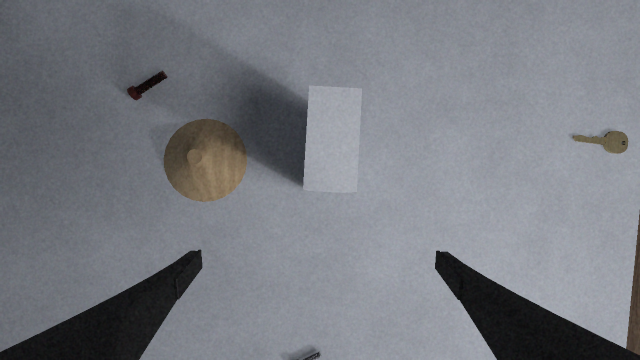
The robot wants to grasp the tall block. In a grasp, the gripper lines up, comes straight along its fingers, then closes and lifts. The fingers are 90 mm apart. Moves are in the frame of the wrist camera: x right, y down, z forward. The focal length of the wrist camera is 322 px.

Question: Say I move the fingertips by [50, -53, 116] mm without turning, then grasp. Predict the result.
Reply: A finger hits the tall block on the way in.

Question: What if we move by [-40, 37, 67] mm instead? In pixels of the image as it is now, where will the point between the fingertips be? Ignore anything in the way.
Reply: [251, 293]

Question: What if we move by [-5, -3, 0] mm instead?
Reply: [305, 251]

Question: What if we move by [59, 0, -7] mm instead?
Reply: [482, 263]

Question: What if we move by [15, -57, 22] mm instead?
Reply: [352, 121]

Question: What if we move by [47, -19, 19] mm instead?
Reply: [425, 205]

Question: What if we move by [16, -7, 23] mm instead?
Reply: [353, 231]
